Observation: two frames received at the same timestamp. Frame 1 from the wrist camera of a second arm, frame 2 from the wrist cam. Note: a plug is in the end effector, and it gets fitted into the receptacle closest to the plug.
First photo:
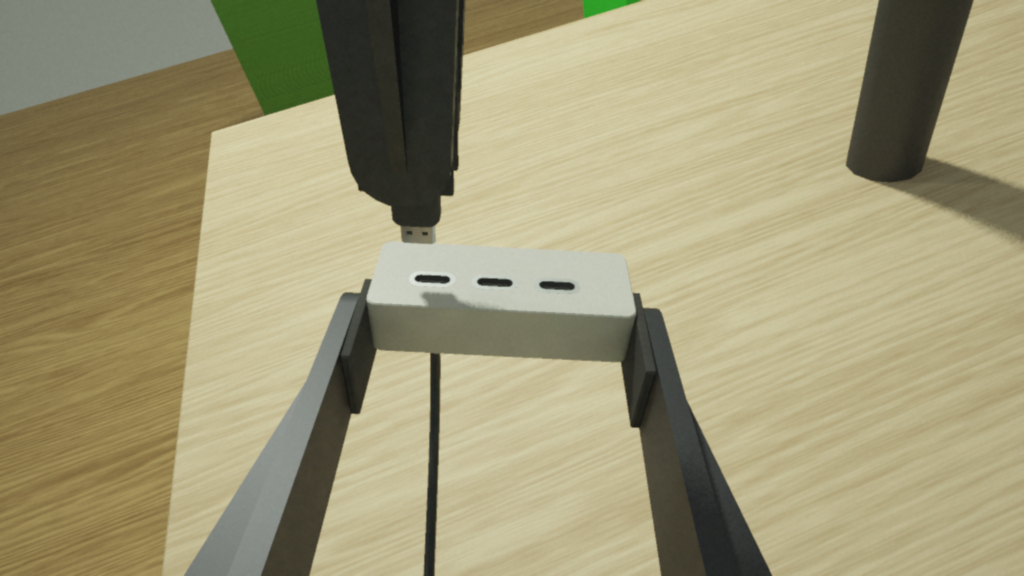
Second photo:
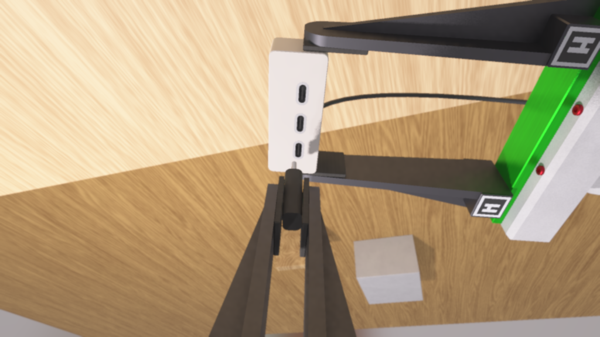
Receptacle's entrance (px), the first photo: (432, 279)
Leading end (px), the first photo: (418, 241)
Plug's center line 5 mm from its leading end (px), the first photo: (417, 224)
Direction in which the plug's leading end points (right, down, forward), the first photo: [-0.05, 0.74, 0.67]
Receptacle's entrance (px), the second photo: (298, 150)
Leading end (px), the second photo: (293, 167)
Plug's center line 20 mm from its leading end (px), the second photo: (292, 196)
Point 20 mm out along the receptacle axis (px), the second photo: (297, 175)
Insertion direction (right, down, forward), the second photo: [0.03, -0.63, 0.78]
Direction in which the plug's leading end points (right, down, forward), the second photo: [0.01, -0.63, 0.78]
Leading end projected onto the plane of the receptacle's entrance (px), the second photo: (294, 155)
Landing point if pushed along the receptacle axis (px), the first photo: (420, 274)
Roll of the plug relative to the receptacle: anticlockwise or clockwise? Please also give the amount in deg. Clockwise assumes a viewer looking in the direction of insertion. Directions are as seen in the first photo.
0 degrees
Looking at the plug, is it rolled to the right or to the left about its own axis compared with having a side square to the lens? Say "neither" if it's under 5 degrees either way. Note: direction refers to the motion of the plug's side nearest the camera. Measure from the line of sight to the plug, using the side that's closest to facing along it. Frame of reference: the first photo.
Left
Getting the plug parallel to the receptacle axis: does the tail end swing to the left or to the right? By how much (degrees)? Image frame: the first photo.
0 degrees
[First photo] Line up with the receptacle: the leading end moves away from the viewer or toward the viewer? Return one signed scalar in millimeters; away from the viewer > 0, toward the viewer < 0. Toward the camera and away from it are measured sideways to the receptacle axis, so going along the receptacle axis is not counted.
-2.2
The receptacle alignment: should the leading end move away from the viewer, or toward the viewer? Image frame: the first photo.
Toward
